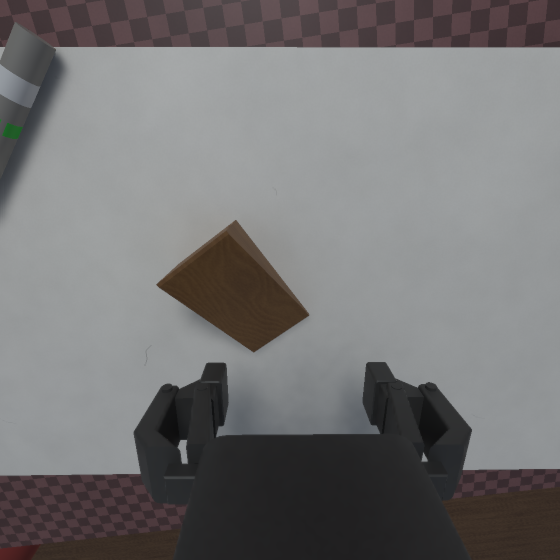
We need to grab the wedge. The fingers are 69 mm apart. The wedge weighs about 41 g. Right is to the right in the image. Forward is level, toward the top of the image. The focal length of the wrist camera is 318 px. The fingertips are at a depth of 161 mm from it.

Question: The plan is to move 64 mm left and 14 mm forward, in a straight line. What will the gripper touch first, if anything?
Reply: Nothing
